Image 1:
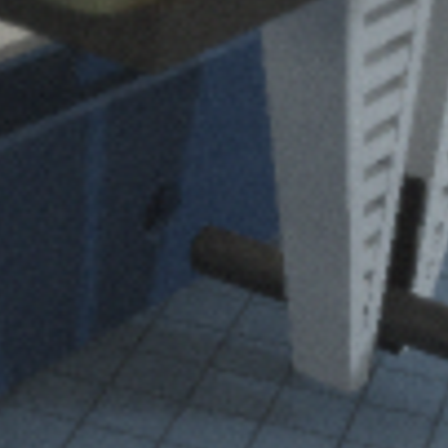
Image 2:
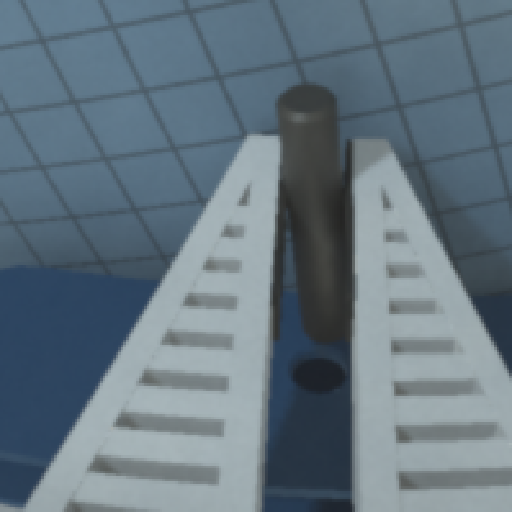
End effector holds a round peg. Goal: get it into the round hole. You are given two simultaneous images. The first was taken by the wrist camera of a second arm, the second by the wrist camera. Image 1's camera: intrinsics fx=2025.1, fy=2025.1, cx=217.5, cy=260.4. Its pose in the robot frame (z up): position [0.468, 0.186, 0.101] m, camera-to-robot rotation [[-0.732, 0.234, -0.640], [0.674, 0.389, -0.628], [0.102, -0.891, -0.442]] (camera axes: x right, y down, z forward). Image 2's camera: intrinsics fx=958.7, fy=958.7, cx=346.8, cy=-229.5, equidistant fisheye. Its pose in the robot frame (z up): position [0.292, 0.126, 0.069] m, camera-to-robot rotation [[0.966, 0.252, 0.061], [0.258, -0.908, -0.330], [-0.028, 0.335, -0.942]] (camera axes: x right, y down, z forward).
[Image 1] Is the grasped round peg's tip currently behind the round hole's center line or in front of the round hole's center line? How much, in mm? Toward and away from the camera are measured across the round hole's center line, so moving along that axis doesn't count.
behind, 1 mm
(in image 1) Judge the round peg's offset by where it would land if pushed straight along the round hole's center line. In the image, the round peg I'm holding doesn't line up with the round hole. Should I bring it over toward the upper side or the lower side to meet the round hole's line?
upper
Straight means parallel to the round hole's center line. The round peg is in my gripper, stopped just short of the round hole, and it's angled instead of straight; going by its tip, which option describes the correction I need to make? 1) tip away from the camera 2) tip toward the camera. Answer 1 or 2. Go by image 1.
1
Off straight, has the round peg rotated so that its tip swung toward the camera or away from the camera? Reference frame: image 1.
Toward the camera
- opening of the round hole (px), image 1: (162, 211)
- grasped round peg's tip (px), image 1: (199, 247)
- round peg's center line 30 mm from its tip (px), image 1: (423, 324)
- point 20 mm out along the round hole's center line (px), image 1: (301, 264)
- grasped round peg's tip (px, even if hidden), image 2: (327, 327)
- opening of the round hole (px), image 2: (319, 369)
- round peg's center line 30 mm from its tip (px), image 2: (311, 154)
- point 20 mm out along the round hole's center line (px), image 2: (320, 271)
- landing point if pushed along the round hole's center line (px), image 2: (326, 354)
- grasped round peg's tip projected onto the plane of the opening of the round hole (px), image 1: (157, 230)
